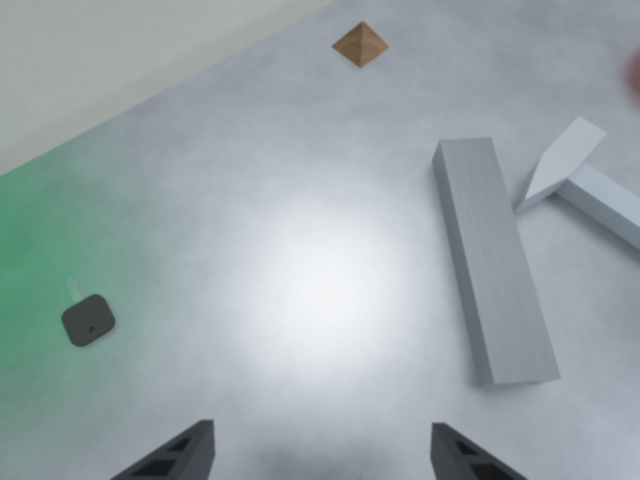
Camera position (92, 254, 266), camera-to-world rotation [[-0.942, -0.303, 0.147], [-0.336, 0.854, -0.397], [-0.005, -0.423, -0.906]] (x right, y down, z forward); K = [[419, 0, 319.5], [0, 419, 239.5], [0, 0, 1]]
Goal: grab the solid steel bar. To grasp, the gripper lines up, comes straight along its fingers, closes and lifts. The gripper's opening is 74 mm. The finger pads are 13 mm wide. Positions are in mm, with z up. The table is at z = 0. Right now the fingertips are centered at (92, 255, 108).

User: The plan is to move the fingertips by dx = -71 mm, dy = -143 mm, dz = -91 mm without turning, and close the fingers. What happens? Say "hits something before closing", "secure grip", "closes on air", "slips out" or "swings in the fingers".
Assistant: secure grip
